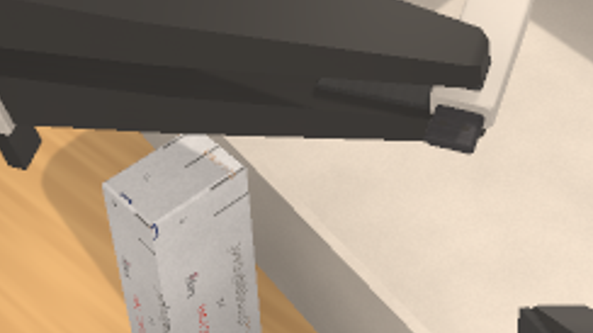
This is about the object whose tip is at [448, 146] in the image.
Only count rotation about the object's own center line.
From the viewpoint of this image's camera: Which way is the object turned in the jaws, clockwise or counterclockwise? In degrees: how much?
clockwise, 2°
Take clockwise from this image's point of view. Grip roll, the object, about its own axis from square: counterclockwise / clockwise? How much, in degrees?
clockwise, 2°
